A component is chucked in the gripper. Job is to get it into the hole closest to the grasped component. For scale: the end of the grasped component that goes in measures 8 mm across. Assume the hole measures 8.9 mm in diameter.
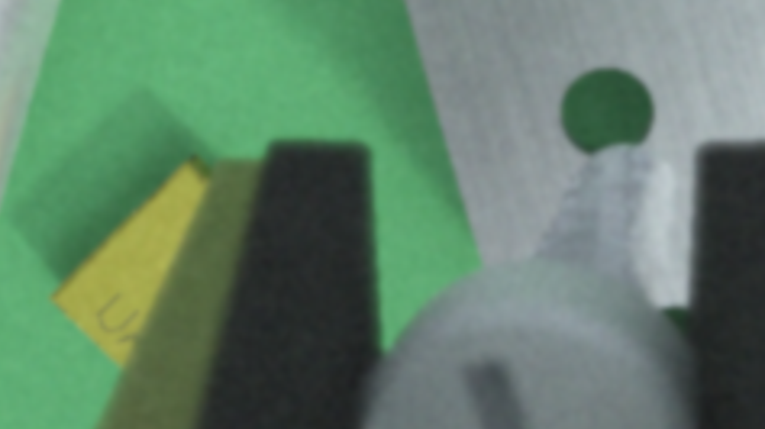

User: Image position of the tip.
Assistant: [625, 195]
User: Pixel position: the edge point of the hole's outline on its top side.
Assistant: [607, 66]
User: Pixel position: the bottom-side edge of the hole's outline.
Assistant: [607, 159]
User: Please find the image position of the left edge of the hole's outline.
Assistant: [559, 113]
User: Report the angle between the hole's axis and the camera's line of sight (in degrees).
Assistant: 11°
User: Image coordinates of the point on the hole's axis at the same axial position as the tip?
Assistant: [625, 199]
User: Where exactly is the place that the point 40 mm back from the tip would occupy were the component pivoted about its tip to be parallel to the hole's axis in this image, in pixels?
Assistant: [665, 374]
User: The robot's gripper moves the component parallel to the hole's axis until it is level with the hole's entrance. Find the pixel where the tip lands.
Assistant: [607, 110]
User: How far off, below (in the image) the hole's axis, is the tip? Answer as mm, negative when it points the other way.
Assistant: 0
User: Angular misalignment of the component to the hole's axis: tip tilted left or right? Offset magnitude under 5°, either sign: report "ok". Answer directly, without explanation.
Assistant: Right
